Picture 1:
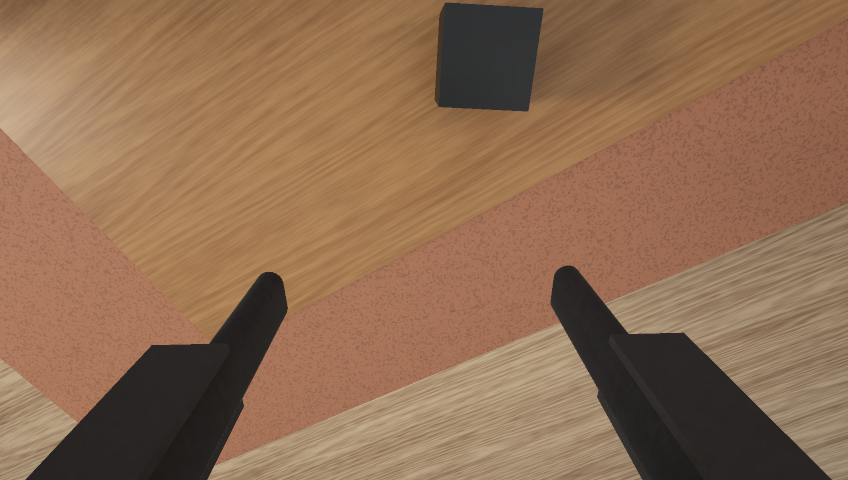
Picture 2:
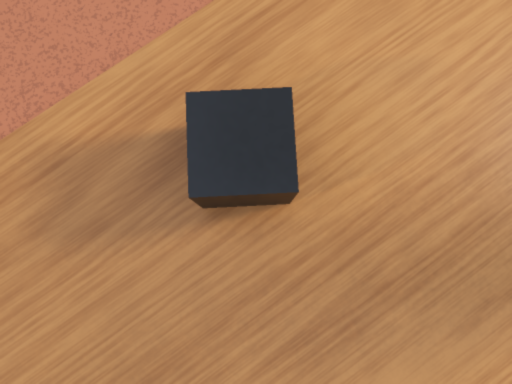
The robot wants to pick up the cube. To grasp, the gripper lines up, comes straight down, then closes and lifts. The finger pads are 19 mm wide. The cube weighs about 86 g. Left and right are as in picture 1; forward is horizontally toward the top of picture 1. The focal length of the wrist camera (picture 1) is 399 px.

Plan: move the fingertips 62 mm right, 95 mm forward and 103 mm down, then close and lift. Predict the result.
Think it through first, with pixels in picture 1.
Open fingertips: [445, 21] and [633, 19]
Their height above the table: 30 mm
Way in: a finger hits the cube at [442, 37].
Answer: A finger hits the cube on the way in.

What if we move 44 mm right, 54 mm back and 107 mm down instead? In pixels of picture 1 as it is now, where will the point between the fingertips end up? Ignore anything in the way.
[484, 276]
